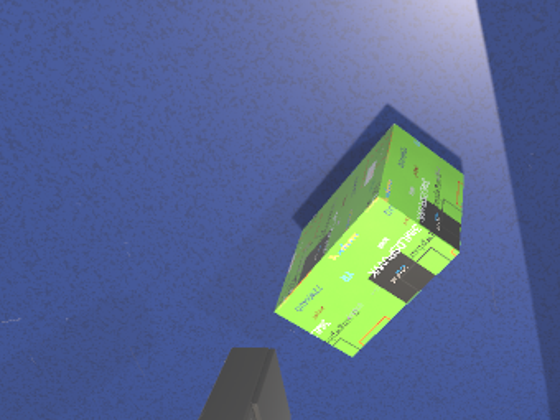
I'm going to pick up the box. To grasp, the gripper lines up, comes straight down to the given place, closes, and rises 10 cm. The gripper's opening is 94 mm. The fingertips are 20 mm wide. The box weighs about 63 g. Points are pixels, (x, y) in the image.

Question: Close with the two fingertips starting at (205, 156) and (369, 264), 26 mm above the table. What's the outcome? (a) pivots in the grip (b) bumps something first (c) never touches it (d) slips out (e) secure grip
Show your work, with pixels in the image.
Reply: Way in: a finger hits the box at (370, 306).
Answer: b
